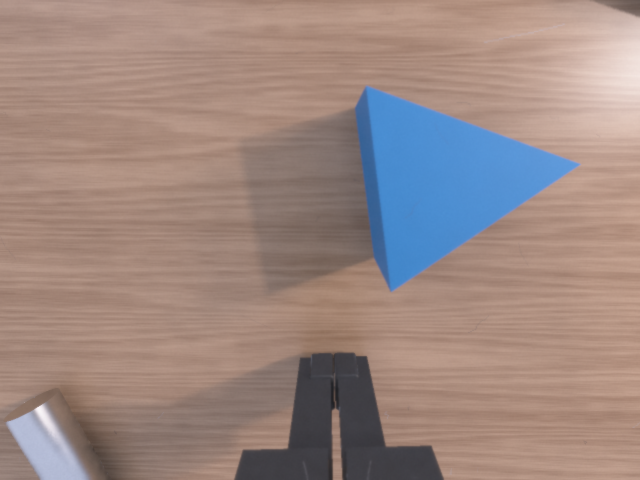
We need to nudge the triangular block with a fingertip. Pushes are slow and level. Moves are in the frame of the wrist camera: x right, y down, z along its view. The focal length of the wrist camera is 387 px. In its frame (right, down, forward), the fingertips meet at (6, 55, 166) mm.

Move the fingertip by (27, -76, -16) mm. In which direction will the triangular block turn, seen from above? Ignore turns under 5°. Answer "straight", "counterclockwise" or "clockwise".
clockwise

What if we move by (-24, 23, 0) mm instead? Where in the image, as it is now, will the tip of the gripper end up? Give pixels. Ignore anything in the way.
(278, 422)

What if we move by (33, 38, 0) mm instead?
(410, 457)
